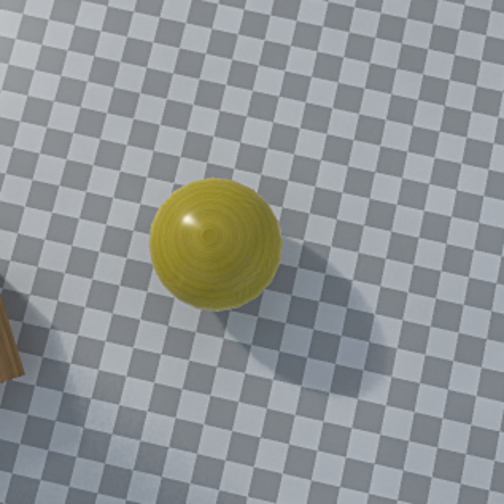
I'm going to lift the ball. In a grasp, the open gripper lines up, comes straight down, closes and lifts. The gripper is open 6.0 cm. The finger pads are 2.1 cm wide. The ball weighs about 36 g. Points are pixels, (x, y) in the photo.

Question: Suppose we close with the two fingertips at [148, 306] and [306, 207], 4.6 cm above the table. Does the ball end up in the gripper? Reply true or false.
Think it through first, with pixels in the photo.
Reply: Way in: clear.
The fingers overlap it by 0.2 cm from their tips.
They meet a corner or a slope.
That's too steep for friction to hold.
Answer: false
